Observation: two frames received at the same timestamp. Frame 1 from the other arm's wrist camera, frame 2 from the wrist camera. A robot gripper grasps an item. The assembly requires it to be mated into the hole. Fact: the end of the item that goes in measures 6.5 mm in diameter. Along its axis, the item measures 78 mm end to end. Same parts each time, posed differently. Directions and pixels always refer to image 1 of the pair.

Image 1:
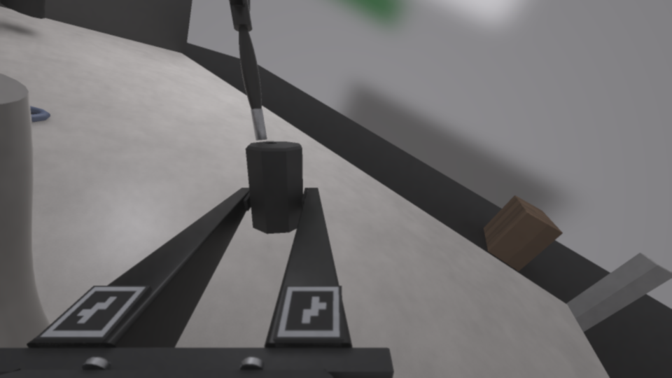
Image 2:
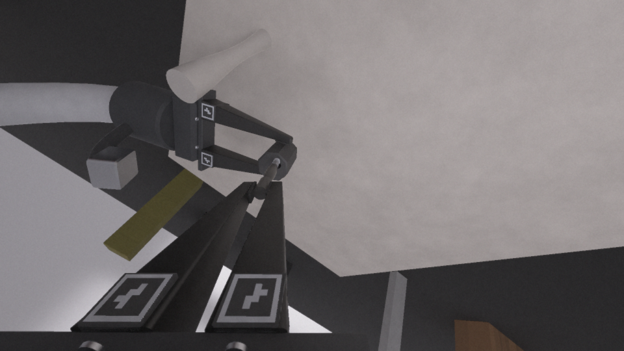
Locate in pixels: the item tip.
(261, 140)

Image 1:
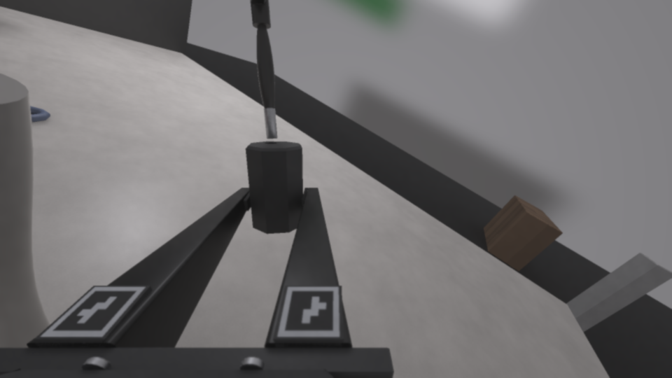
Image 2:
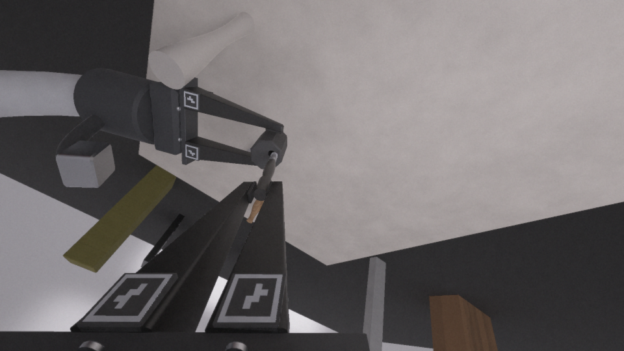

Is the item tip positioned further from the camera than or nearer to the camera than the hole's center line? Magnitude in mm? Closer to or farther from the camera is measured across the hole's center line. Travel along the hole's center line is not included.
3.2 mm further

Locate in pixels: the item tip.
(272, 138)
